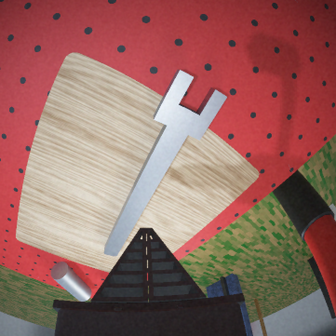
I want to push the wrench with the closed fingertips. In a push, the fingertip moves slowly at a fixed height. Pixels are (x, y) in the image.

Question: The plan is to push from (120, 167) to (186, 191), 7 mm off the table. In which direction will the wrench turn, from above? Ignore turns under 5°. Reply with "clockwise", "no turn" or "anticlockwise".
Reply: clockwise
